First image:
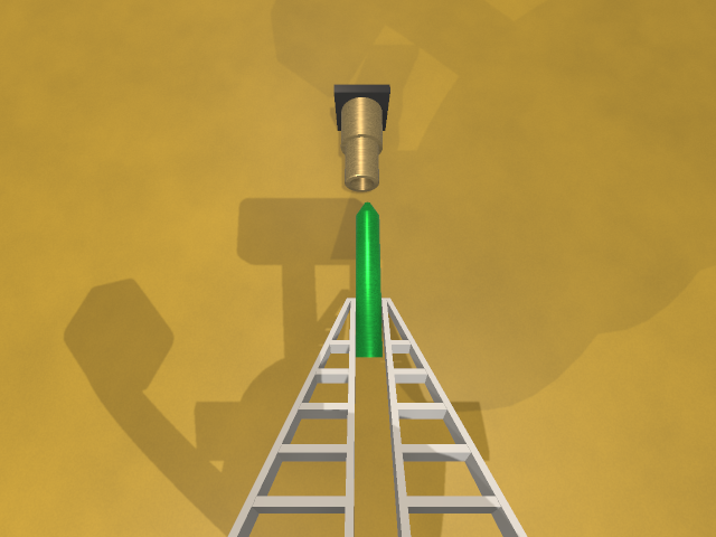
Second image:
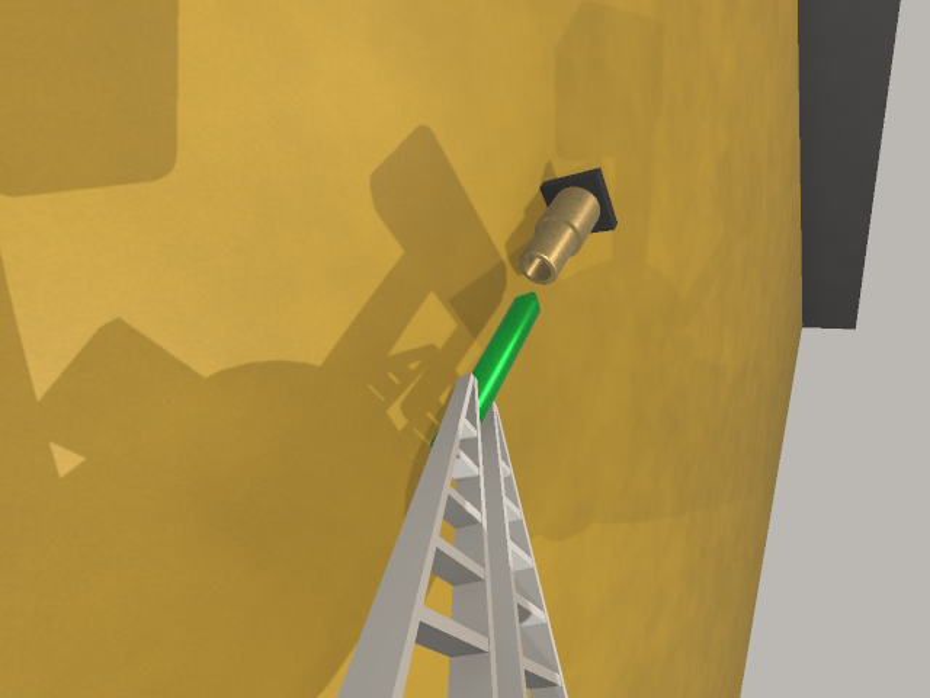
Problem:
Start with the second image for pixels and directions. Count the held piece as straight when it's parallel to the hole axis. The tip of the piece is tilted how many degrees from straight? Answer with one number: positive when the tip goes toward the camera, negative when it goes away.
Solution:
-2.6°
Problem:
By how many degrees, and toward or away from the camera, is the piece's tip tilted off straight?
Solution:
2.6 degrees, away from the camera.
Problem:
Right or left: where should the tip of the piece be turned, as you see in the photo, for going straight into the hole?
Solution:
right
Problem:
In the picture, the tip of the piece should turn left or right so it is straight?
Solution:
right
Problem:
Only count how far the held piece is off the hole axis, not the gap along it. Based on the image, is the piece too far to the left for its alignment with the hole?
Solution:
No
